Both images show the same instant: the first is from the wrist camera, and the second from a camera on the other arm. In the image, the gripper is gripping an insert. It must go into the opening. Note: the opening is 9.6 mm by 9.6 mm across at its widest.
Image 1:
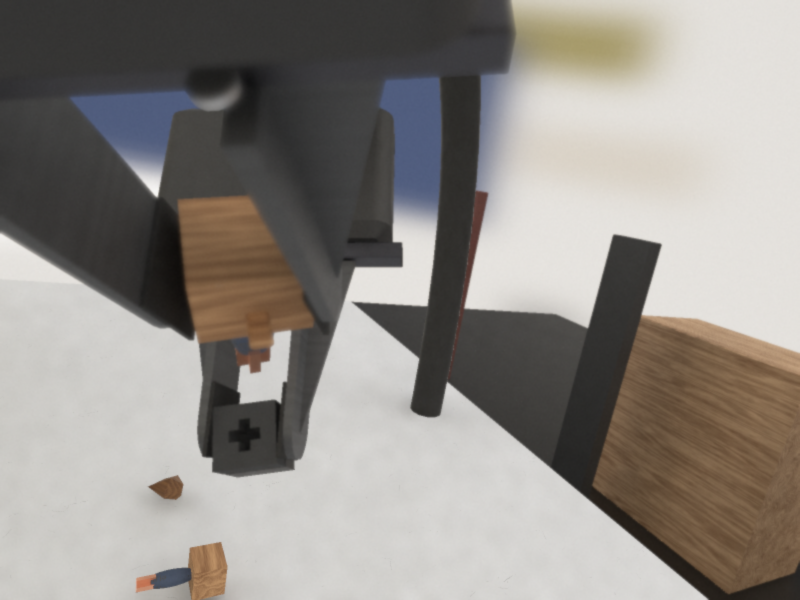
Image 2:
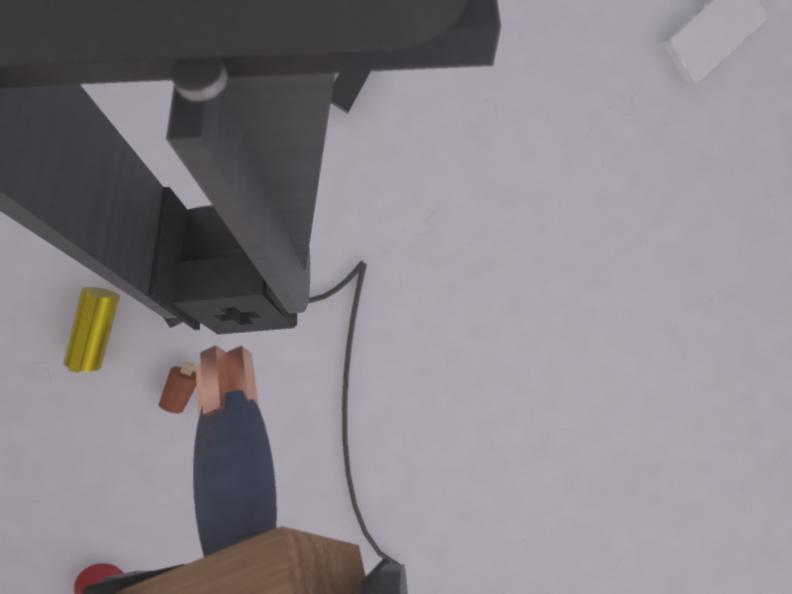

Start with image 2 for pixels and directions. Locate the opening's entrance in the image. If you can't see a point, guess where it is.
(237,316)
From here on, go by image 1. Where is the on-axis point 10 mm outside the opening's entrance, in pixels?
(232,429)
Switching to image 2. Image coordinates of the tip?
(224,358)
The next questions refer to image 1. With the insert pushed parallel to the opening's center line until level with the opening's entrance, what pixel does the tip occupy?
(268,373)
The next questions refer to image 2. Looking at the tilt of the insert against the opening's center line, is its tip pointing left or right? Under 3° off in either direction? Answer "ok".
Left
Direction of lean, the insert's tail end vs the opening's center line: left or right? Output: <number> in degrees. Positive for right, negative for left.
+10
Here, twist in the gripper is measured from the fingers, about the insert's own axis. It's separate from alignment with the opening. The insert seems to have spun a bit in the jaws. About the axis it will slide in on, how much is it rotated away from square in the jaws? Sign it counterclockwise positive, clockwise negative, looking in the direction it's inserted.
16°
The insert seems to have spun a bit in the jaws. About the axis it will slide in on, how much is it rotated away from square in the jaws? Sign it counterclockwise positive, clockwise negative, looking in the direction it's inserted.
16°
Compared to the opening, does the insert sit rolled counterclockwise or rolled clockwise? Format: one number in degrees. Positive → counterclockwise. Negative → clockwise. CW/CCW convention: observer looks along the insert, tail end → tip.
+9
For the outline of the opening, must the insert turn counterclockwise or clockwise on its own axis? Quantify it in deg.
Clockwise, 9°
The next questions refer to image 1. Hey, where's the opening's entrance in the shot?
(244,434)
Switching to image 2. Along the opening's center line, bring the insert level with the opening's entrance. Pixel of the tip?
(233,276)
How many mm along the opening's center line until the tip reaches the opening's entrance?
15.5 mm
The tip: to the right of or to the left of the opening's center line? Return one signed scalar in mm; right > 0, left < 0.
-1.6
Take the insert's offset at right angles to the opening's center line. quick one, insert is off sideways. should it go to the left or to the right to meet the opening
to the right
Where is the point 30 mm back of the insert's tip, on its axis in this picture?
(240,545)
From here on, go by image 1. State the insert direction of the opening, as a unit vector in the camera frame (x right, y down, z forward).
[0.04, 0.39, 0.92]
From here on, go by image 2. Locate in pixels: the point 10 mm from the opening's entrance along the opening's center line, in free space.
(232,361)
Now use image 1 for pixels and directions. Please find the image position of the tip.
(253,359)
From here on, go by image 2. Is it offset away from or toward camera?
Toward
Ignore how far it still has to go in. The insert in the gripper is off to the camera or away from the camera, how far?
To the camera, 19.5 mm.
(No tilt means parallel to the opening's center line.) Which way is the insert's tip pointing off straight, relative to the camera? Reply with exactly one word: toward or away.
away
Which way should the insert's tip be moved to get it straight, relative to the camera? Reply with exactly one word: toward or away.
toward
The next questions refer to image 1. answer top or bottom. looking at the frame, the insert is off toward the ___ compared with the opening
top
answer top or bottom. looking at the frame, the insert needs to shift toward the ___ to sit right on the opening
bottom
